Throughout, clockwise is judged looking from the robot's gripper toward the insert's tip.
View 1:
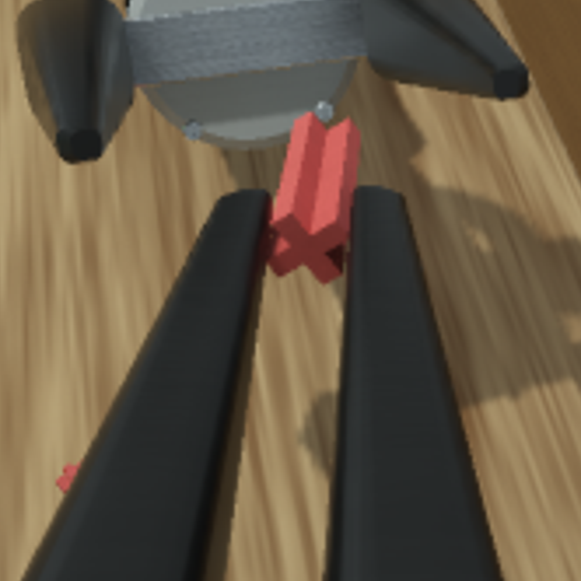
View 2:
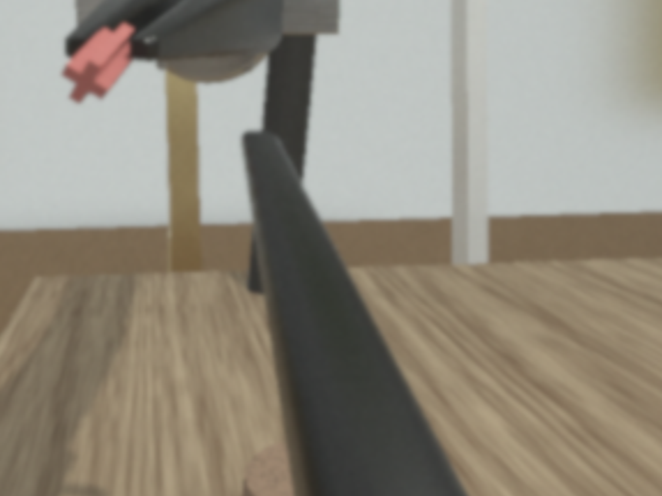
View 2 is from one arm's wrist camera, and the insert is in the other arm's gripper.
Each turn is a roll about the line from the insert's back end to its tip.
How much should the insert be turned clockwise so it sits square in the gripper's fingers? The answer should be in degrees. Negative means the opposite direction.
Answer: 31.4
